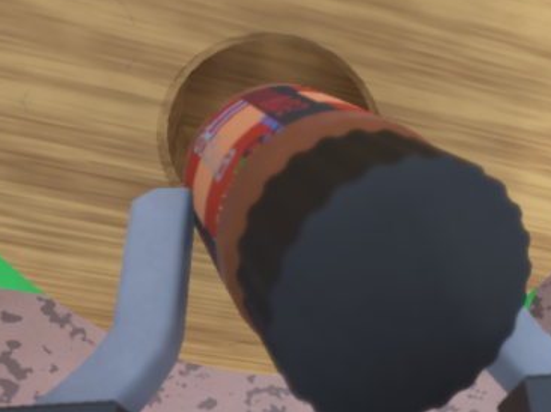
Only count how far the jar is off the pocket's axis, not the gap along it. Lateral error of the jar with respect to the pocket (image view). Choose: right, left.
Right
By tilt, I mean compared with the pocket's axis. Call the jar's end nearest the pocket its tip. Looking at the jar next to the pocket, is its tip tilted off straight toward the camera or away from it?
Its tip is tilted off away from the camera.
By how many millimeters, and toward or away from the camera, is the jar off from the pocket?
2.9 mm away from the camera.
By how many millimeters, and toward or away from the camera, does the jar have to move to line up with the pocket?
2.9 mm toward the camera.
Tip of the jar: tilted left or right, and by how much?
Left by 18°
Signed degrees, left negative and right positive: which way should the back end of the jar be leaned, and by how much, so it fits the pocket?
-18°
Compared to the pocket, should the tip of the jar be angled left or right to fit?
Right.
